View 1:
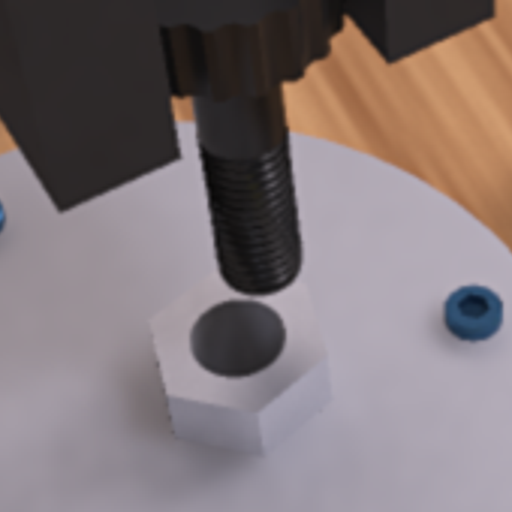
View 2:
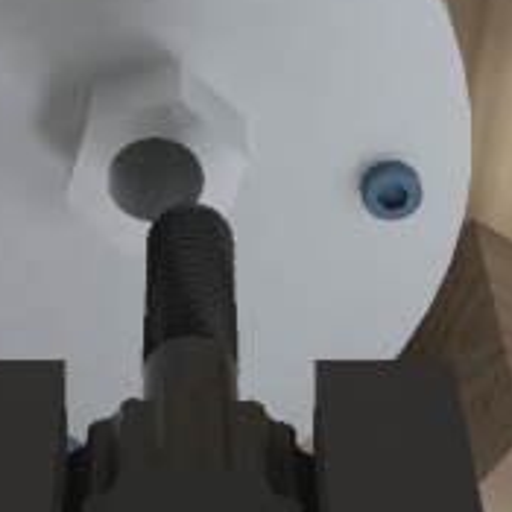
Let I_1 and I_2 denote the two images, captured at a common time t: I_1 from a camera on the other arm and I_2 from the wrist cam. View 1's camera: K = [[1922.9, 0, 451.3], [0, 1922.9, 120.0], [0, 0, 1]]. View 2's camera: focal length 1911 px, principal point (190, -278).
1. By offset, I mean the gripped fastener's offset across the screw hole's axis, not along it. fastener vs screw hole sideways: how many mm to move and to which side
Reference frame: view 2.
3 mm, left

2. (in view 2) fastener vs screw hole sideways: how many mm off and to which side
3 mm, right
